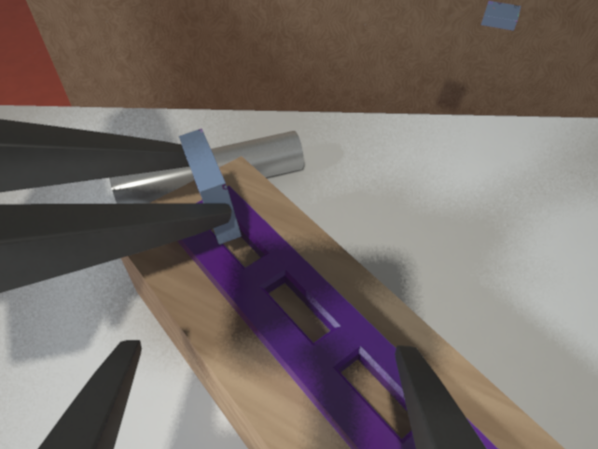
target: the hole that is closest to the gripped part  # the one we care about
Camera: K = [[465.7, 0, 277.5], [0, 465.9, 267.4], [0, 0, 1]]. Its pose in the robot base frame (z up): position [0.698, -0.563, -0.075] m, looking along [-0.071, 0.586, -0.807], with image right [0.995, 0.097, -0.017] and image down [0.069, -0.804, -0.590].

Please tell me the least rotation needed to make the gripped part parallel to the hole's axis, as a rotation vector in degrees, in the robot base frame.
[-4, 5, 0]
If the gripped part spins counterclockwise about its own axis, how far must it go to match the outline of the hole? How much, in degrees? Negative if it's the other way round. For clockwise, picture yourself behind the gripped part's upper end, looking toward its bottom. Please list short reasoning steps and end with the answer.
Across its bottom, its midline runs from (208, 217) to (229, 209)
Matched to the hole, that would run from (210, 219) to (228, 207)
So it's rolled about 17° clockwise
So: 17
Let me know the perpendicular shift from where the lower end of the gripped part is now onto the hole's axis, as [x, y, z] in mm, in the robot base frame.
[3.3, 3.7, 0.0]
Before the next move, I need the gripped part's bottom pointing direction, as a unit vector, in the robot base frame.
[0.08, 0.08, -0.99]
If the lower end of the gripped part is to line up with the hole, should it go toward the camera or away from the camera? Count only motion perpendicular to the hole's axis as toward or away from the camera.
Away
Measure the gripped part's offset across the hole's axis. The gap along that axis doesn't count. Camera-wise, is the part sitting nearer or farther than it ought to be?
nearer
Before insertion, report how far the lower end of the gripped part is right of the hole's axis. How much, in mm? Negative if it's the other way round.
-4.2
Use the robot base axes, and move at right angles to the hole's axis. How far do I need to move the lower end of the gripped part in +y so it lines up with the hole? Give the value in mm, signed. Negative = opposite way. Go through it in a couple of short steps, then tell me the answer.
Move right ≈ 4.2 mm, along [0.96, 0.28, 0.00]
Move away from the camera ≈ 2.7 mm, along [-0.28, 0.96, 0.00]
y: 4.2 × 0.28 + 2.7 × 0.96 = 3.8 mm
So: 3.8
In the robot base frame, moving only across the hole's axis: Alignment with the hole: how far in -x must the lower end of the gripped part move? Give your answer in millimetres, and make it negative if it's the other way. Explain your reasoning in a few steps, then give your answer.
Move right ≈ 4.2 mm, along [0.96, 0.28, 0.00]
Move away from the camera ≈ 2.7 mm, along [-0.28, 0.96, 0.00]
x: 4.2 × 0.96 + 2.7 × -0.28 = 3.3 mm
So: -3.3
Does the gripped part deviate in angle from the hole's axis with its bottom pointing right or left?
Right
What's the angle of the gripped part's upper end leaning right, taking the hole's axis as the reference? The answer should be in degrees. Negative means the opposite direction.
-6
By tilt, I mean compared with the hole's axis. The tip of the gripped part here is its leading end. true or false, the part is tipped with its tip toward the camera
false
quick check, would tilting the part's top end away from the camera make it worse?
no
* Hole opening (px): (234, 236)
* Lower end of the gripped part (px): (219, 213)
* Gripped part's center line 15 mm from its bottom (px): (210, 186)
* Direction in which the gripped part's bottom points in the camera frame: [0.11, 0.53, 0.84]
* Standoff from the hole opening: 17.8 mm
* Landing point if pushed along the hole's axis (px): (224, 243)
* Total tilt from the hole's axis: 6 deg
